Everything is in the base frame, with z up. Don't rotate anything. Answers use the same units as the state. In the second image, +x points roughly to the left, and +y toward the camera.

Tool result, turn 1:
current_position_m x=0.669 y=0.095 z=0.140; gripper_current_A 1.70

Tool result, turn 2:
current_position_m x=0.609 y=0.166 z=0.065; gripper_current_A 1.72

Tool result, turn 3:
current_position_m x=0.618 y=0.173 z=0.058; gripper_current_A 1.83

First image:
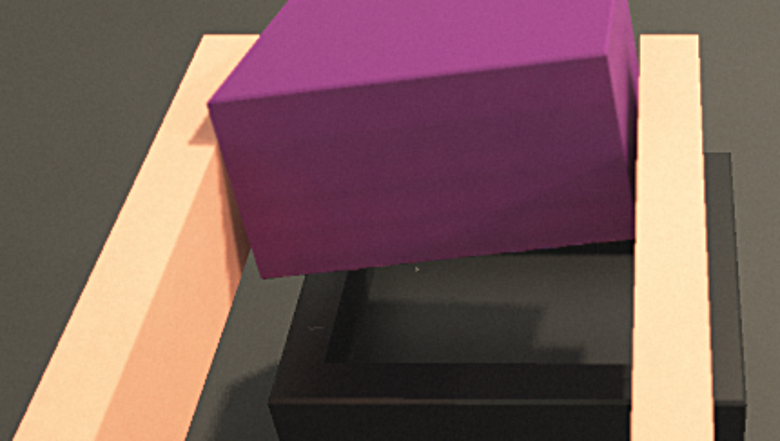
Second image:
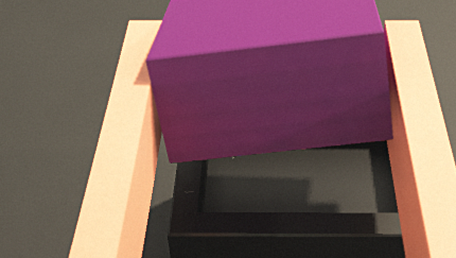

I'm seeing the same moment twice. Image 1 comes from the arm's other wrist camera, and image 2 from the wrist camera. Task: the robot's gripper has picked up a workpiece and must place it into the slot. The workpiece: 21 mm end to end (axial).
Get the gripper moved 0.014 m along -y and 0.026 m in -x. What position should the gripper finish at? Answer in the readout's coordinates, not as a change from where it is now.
x=0.592 y=0.159 z=0.058
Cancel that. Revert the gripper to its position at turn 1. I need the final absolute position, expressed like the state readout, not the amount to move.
x=0.669 y=0.095 z=0.140
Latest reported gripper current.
1.83 A
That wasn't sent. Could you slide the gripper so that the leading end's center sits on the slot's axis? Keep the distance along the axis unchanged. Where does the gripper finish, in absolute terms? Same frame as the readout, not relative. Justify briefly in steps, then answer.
Now at x=0.618 y=0.173 z=0.058
Move by x=-0.005 y=-0.002 z=0.000
x: 0.618 - 0.005 = 0.613
y: 0.173 - 0.002 = 0.171
z: 0.058 + 0.000 = 0.058
Answer: x=0.613 y=0.171 z=0.058
